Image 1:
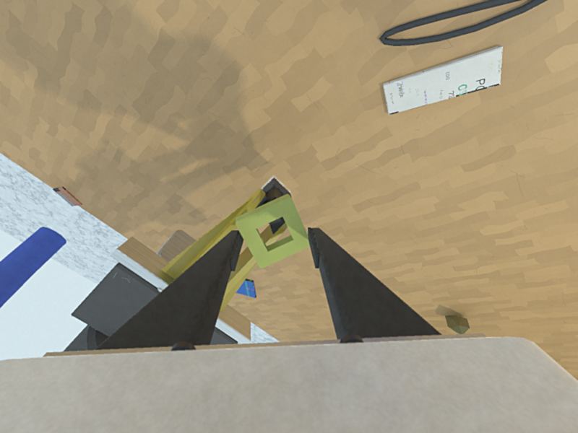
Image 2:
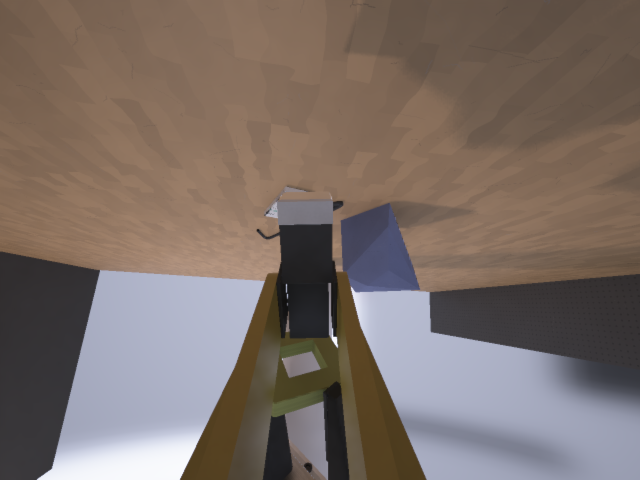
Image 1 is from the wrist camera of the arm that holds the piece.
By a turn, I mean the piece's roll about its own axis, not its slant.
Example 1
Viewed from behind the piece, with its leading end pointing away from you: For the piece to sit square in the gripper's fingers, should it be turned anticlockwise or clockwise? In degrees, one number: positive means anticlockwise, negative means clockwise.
-21

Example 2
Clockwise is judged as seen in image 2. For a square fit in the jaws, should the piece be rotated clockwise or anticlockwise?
anticlockwise

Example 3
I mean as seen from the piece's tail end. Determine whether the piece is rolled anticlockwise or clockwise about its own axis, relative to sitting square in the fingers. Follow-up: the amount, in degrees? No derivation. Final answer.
21 deg anticlockwise

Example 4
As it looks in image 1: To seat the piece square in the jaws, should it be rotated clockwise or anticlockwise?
clockwise
